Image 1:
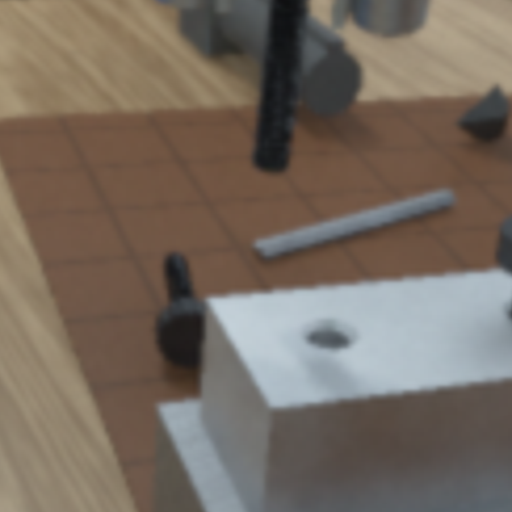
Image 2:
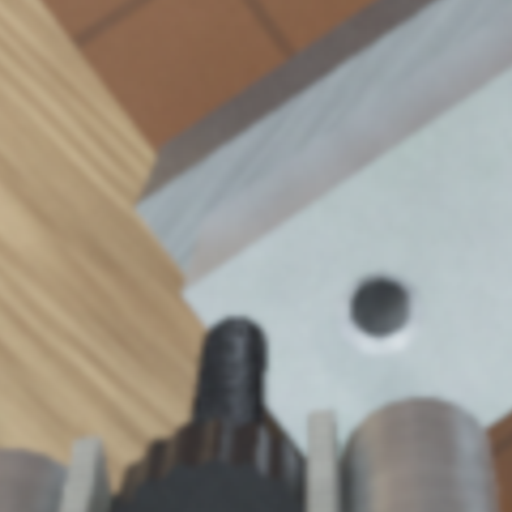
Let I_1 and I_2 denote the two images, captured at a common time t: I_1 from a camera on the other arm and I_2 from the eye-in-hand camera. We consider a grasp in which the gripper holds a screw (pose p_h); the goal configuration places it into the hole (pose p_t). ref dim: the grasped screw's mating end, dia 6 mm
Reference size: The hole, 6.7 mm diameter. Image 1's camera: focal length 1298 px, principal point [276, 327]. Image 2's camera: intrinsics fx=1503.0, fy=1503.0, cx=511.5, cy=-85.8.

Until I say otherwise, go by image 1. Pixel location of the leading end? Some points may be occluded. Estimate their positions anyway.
[270, 165]

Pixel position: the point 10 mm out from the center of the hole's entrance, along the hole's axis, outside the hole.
[336, 276]

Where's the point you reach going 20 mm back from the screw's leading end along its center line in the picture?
[285, 36]

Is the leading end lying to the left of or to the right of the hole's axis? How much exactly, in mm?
left, 11.6 mm

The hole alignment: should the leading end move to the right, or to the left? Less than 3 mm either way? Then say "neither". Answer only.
right

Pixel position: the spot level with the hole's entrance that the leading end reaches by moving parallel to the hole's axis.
[258, 296]

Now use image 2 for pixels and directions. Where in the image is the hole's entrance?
[381, 312]

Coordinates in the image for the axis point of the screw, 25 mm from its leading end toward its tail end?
[219, 491]

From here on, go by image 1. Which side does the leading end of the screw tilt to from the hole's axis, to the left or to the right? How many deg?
left, 2 degrees

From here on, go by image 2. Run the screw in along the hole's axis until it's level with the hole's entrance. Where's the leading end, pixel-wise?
[251, 254]

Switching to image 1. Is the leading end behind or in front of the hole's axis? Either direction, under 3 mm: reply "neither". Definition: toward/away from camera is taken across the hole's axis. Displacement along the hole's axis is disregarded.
behind

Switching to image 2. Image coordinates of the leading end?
[235, 346]

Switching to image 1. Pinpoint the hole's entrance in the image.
[329, 333]

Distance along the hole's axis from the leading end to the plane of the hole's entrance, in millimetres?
22.5 mm

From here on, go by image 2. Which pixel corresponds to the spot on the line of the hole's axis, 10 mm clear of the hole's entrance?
[383, 353]
